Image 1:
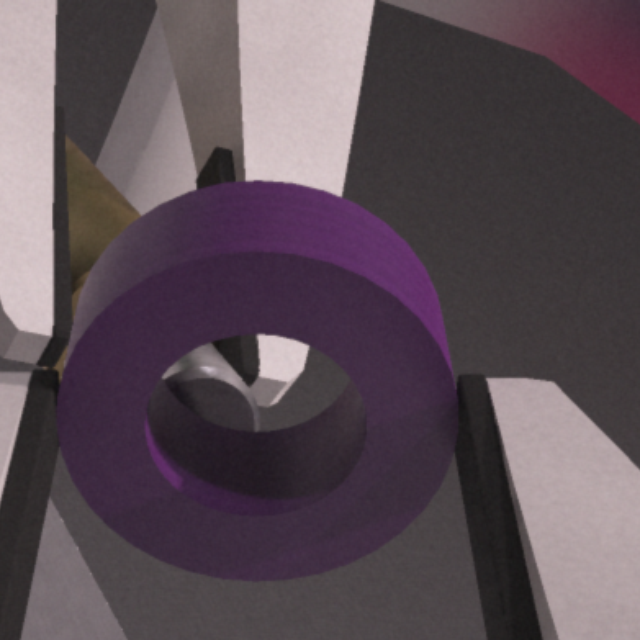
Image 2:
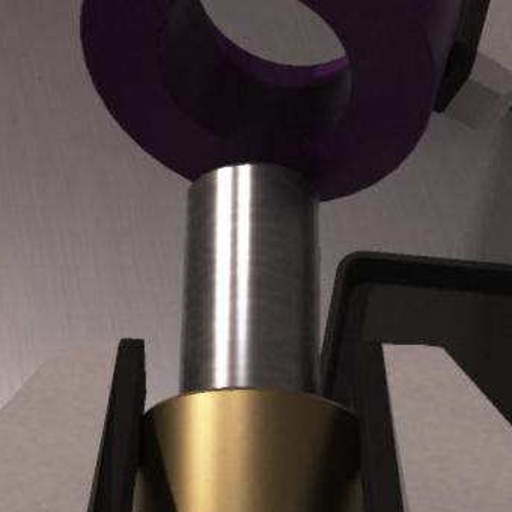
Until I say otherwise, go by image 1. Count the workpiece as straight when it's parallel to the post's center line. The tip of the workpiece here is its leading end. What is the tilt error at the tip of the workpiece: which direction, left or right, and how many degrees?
Right, 19°

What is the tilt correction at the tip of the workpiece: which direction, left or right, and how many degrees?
Left, 19°

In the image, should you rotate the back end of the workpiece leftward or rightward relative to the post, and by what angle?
Rightward, 19°

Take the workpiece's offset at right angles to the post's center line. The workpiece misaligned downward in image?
No

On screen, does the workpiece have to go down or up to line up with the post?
Down

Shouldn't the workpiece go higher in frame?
No

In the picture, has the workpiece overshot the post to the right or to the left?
It has overshot to the right.

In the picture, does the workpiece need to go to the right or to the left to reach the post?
It needs to go to the left.

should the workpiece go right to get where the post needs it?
no

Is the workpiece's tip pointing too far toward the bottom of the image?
No
